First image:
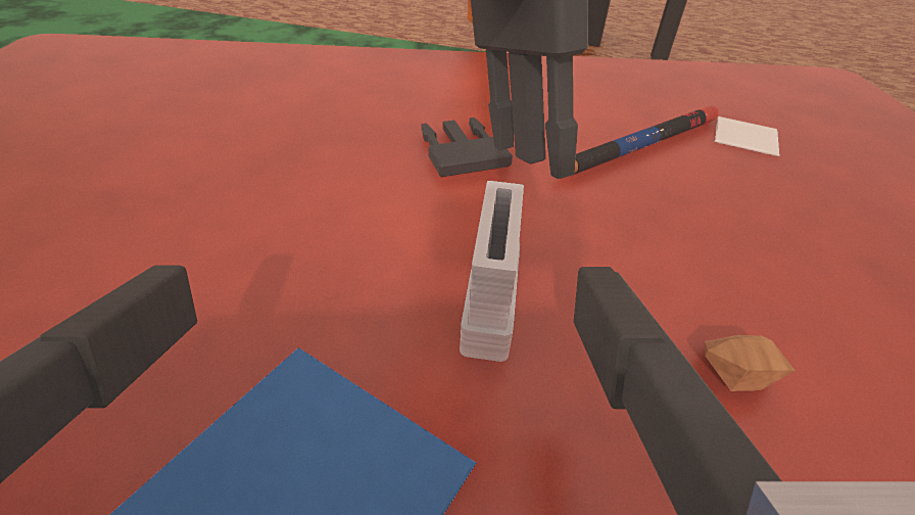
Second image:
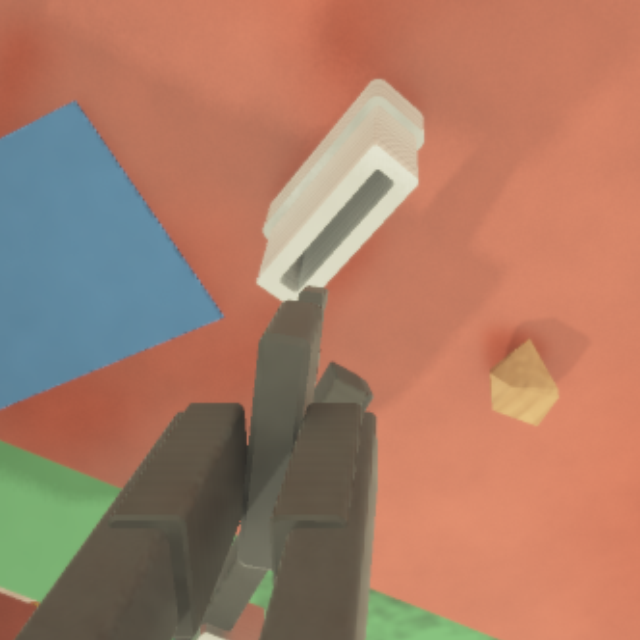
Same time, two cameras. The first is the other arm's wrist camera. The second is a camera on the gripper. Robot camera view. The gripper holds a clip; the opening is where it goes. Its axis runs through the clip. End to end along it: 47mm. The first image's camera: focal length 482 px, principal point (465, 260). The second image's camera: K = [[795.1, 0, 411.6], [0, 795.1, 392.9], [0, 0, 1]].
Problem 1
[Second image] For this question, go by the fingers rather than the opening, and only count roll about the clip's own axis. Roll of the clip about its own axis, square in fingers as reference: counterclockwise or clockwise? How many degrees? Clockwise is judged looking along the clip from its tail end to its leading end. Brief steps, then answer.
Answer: Across its leading end, its midline runs from (296, 360) to (319, 364)
Square in the fingers, that would run from (296, 362) to (319, 362)
So it's rolled about 9° clockwise
Answer: 9 deg clockwise
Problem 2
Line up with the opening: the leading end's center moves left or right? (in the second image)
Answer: right
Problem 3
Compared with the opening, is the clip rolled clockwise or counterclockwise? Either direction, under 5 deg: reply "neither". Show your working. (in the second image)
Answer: Across its leading end, its midline runs from (296, 360) to (319, 364)
Matched to the opening, that would run from (299, 355) to (316, 369)
So it's rolled about 32° counterclockwise
Answer: counterclockwise
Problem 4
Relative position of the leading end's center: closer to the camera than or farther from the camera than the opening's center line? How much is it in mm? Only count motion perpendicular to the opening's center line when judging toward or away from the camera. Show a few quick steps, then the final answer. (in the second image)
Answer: The second image: leading end at (307, 362), opening at (334, 234)
The first image: leading end at (530, 159), opening at (500, 221)
Let g be the gap along the axis, d the offset away from the second image's camera, and s the offset to the right in the second image
s ≈ -1.7 mm
In the second image it looks 26.7 mm out along the axis: 0.44 g + 0.9 d + 0.01 s = 26.7
In the first image it looks 16.2 mm out along the axis: 0.79 g - 0.53 d + 0.31 s = 16.2
Solving: g = 30.9 mm, d = 14.6 mm
Answer: 14.6 mm farther
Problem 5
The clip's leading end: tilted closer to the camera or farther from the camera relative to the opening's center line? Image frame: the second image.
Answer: farther
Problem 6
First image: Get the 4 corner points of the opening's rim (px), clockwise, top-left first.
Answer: (497, 187), (512, 189), (504, 260), (486, 258)
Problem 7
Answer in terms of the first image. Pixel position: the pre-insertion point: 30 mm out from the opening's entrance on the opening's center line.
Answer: (510, 135)
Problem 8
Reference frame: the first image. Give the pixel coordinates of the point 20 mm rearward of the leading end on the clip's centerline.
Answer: (525, 76)
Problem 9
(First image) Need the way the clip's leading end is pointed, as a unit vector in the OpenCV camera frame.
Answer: [0.12, 0.86, 0.49]
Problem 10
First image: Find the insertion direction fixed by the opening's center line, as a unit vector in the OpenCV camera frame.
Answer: [-0.05, 0.73, 0.68]
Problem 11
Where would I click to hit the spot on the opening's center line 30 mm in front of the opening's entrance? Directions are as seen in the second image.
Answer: (325, 302)
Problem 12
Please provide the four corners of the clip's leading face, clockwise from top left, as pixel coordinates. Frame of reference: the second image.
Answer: (305, 284), (328, 288), (309, 434), (288, 431)
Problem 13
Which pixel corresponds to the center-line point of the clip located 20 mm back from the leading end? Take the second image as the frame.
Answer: (294, 397)
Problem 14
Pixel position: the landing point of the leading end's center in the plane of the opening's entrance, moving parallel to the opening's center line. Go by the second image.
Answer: (319, 287)
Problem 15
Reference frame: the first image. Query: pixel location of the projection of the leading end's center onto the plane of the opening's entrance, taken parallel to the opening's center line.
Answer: (516, 250)
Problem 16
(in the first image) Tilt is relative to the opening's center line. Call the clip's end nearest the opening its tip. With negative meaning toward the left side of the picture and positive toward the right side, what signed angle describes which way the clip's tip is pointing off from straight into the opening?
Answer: +11°
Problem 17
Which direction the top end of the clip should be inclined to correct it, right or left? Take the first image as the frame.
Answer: It should be inclined to the right.
